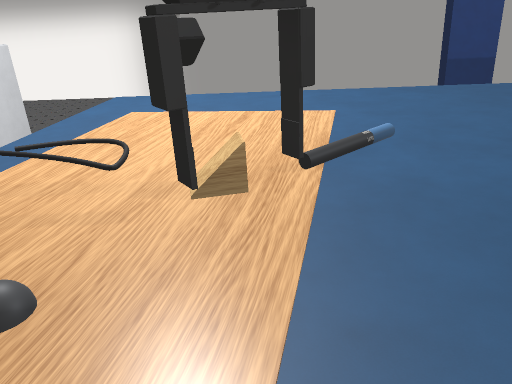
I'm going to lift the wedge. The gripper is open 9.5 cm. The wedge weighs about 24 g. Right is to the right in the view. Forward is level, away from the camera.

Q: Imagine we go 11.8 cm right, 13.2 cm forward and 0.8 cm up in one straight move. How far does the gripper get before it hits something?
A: About 3.4 cm
